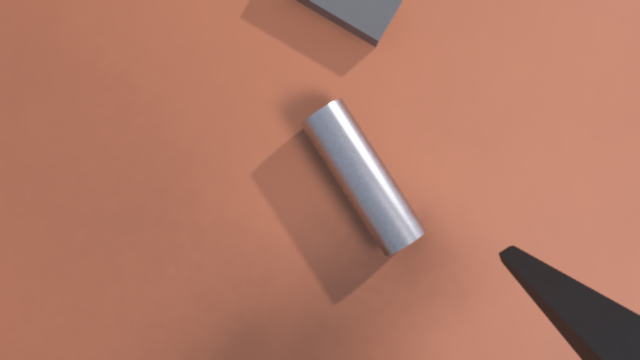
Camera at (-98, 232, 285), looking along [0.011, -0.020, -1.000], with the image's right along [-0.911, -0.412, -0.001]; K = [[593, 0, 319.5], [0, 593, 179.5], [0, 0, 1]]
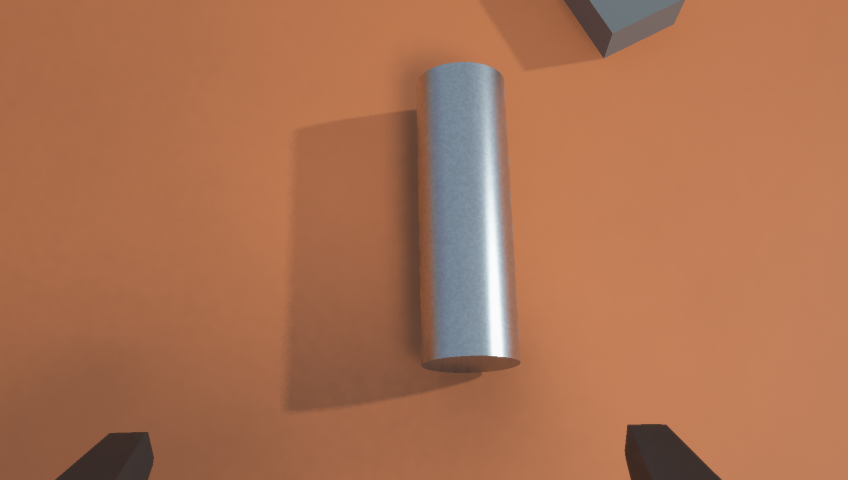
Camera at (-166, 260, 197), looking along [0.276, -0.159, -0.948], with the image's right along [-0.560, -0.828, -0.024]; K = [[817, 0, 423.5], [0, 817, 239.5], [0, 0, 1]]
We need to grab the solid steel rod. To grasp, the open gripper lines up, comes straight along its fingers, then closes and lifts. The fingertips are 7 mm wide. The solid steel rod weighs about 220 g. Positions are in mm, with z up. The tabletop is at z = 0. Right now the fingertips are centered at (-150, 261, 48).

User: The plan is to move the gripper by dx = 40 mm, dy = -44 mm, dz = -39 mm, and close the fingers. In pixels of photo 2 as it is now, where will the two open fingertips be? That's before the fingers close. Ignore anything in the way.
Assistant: (284, 216) and (629, 209)

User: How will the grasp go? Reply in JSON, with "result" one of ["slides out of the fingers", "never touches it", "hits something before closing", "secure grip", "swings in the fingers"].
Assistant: {"result": "secure grip"}
